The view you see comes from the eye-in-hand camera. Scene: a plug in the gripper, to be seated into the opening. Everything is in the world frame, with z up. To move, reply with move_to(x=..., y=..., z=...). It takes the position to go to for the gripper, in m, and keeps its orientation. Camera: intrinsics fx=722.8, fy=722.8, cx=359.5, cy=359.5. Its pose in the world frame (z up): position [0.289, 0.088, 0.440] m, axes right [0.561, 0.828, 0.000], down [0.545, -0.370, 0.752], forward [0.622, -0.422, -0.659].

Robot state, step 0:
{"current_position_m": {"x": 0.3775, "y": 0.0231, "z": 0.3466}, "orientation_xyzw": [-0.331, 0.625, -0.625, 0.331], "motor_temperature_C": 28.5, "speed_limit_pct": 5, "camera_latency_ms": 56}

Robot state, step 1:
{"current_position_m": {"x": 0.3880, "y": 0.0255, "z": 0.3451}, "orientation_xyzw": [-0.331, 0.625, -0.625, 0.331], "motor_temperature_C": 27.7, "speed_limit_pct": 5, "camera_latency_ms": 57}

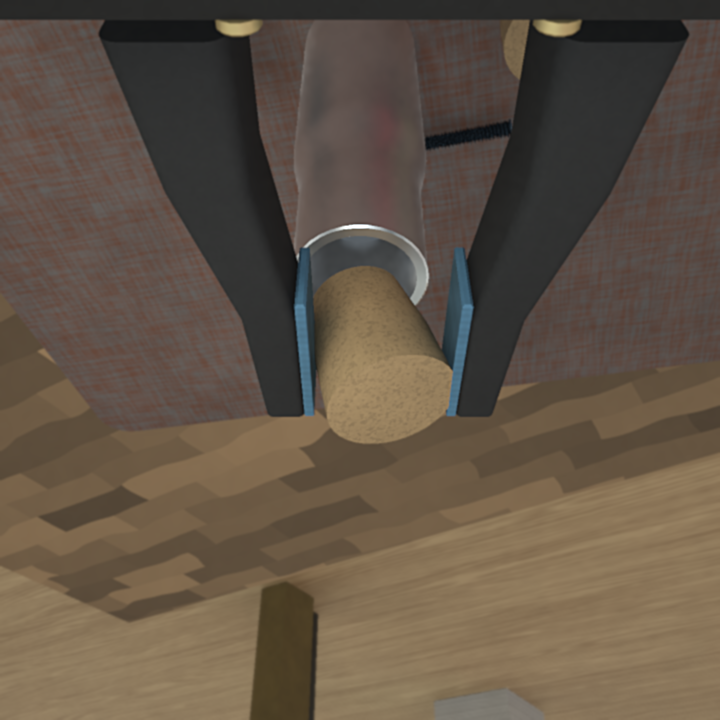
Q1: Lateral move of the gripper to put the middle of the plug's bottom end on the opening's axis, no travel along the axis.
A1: move_to(x=0.3876, y=0.0267, z=0.3451)

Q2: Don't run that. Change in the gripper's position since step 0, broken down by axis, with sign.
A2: {"x": 0.0105, "y": 0.0024, "z": -0.0015}
